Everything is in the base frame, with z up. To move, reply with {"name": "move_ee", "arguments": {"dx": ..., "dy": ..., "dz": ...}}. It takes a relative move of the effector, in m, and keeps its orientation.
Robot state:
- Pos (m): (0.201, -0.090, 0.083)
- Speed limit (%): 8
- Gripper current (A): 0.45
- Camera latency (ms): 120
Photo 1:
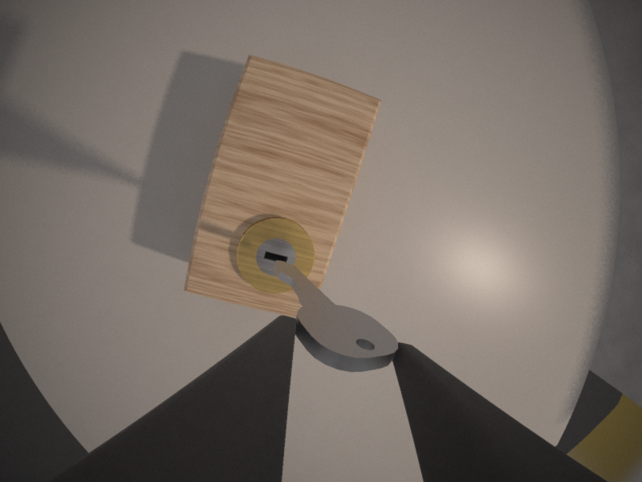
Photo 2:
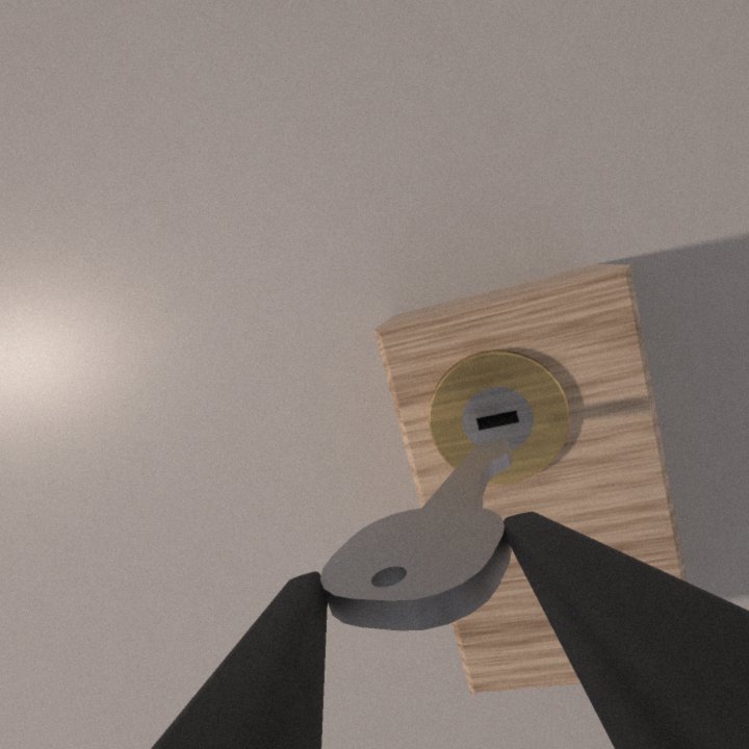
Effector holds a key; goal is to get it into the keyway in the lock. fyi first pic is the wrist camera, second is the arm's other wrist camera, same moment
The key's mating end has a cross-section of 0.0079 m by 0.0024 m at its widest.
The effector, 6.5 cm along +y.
{"name": "move_ee", "arguments": {"dx": 0.000, "dy": 0.065, "dz": 0.000}}

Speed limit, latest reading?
8%
